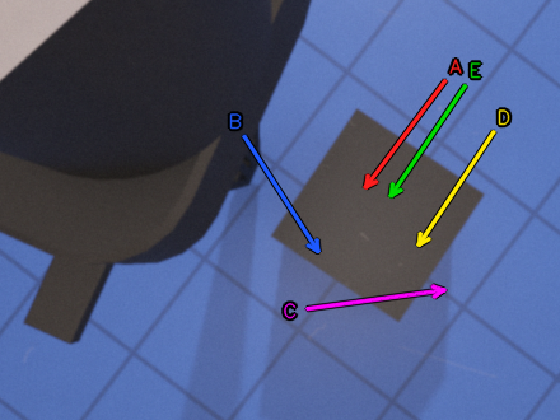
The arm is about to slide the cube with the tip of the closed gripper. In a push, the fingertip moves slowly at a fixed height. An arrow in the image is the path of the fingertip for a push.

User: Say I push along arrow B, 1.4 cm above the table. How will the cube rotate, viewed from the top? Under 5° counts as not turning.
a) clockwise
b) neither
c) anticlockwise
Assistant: c
